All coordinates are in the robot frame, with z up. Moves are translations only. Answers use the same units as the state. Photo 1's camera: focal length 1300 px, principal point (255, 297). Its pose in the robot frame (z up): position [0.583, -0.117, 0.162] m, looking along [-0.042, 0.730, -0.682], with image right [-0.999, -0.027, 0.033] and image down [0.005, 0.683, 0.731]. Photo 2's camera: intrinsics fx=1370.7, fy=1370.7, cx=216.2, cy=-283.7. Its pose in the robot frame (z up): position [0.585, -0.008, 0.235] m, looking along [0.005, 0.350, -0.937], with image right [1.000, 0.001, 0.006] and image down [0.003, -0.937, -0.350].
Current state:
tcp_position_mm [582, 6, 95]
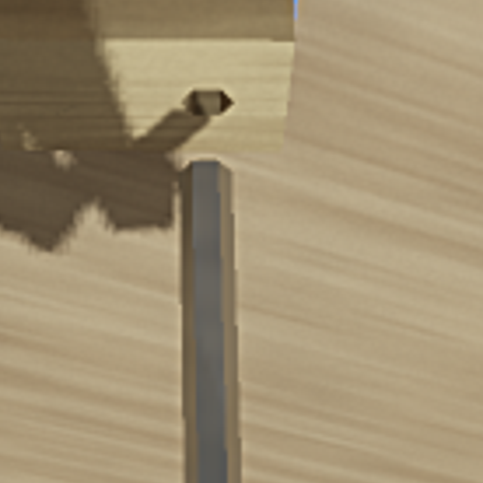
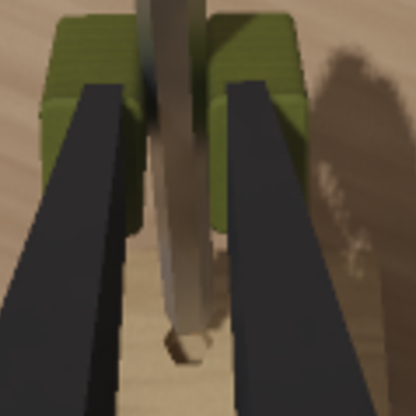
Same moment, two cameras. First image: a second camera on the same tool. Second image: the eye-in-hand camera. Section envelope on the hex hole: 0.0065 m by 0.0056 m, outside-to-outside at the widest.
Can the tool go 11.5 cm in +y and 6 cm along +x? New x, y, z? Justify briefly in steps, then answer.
Now at [582, 6, 95]
Move by [60, 115, 0]
x: 582 + 60 = 642
y: 6 + 115 = 121
z: 95 + 0 = 95
Answer: [642, 121, 95]
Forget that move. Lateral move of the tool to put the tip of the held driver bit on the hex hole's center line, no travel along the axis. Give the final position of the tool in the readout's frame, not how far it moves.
[582, 5, 95]
